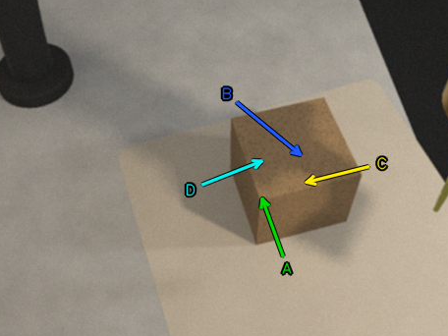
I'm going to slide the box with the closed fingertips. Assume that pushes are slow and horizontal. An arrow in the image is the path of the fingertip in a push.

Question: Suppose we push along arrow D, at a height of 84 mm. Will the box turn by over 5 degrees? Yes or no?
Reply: No

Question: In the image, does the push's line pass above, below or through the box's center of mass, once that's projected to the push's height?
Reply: Through it

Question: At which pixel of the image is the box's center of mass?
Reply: [290, 171]

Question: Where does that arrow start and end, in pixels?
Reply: From [202, 184] to [261, 161]
